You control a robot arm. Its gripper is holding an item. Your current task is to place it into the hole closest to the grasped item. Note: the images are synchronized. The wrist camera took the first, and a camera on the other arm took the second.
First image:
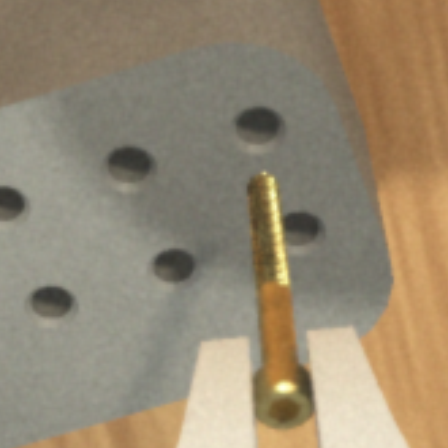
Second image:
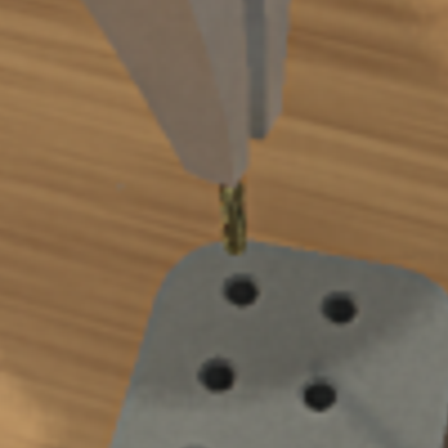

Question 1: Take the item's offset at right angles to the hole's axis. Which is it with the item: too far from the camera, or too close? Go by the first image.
Too close to the camera, 0.7 mm.
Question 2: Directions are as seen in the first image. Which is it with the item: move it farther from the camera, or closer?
Move it farther from the camera, 0.7 mm.
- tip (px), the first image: x=263, y=186
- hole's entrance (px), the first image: x=257, y=130
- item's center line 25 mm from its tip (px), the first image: x=281, y=383
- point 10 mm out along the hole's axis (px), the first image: x=264, y=194
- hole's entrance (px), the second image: x=242, y=290
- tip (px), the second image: x=235, y=247
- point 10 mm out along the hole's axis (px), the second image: x=239, y=246
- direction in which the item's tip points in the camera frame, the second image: [-0.03, 0.60, 0.80]
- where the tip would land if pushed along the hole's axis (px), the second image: x=237, y=288
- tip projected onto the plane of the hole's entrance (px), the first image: x=256, y=124
